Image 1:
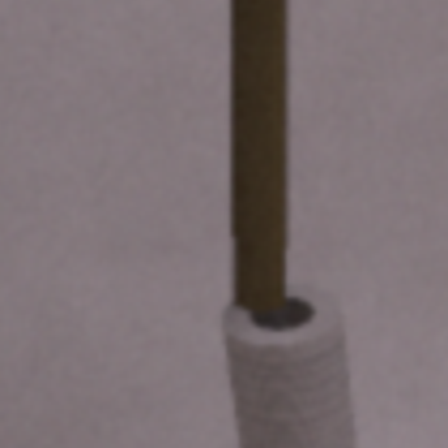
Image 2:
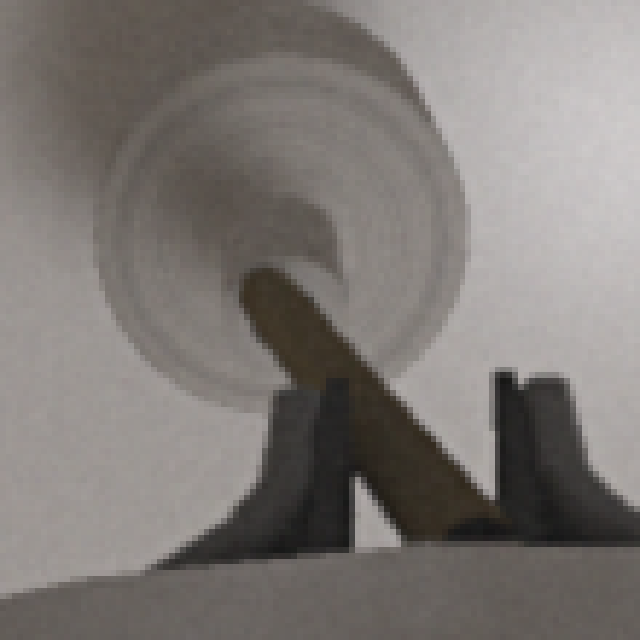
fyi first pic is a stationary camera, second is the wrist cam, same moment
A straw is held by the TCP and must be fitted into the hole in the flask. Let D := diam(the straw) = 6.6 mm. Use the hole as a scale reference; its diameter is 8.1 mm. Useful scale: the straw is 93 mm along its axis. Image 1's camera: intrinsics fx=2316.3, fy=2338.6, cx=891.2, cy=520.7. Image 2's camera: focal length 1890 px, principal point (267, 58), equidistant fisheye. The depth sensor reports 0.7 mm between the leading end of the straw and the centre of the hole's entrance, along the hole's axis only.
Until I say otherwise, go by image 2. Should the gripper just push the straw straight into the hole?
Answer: No. Swing the straw's tail end 8.3 degrees left and 4.9 degrees away from the camera, pivoting on its tip. Shift the straw 1.9 mm right and 3.0 mm away from the camera. Then push it straight in.
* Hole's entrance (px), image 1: (281, 313)
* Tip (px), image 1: (259, 300)
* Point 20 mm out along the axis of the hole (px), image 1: (263, 168)
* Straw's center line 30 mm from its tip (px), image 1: (259, 66)
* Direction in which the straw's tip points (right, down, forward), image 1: [-0.13, 0.88, 0.46]
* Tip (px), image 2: (268, 296)
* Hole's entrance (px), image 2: (285, 320)
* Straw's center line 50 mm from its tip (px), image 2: (352, 403)
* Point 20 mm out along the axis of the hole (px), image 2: (288, 376)
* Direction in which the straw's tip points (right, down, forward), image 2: [-0.14, -0.06, 0.99]
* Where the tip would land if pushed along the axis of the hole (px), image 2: (268, 295)
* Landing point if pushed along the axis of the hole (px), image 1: (259, 305)

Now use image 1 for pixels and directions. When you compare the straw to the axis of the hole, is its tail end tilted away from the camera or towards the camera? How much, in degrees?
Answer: Away, 6.7 degrees

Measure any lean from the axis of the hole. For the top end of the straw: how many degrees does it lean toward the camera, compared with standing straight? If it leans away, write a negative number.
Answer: -6.7°

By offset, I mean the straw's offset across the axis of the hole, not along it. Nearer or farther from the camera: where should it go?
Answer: nearer

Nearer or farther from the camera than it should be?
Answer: farther
